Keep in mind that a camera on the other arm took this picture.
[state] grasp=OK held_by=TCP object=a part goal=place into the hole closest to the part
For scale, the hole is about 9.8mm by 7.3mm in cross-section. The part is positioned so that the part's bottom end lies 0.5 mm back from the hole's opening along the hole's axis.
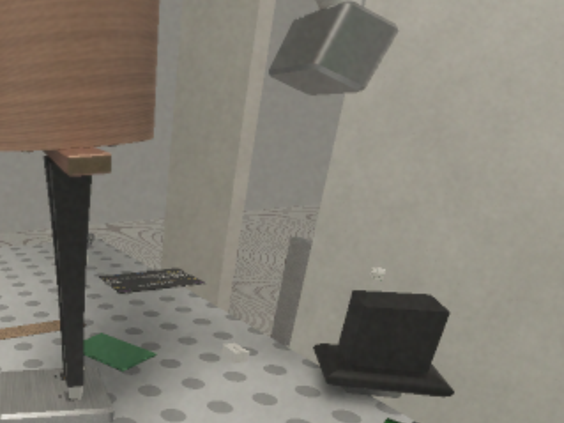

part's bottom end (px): [76, 395]
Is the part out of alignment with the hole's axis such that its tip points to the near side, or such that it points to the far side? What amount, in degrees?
Can't tell exactly from this view: somewhere between 13° to the near side and 17° to the far side. A closer look or another angle would help.
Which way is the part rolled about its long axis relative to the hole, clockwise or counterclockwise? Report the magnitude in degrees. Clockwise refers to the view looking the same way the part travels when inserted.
Can't tell exactly from this view: somewhere between 42° clockwise and 8° counterclockwise. I'd look again from closer, or from another side.
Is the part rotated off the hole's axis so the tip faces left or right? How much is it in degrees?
Hard to tell from this view: probably between 8° left and 22° right. I'd look again from closer, or from another side.
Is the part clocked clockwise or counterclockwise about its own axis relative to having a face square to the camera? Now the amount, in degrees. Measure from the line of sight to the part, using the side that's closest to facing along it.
Can't tell exactly from this view: somewhere between 32° clockwise and 18° counterclockwise. A closer look or another angle would help.
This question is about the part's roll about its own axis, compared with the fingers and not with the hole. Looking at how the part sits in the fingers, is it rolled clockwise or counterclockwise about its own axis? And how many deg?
Hard to tell from this view: somewhere between 47° clockwise and 3° counterclockwise. I'd look again from closer, or from another side.
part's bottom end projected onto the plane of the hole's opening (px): [76, 395]
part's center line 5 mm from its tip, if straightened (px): [76, 387]
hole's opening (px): [71, 395]
